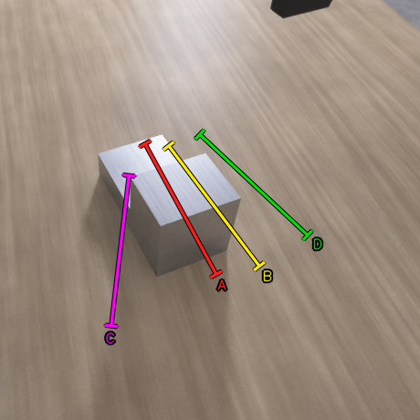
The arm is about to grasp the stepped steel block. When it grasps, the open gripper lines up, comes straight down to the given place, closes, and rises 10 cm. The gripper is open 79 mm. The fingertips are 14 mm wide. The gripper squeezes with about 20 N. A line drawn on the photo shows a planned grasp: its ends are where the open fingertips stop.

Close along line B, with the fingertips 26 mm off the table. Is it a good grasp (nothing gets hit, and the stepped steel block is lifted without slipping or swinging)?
Yes
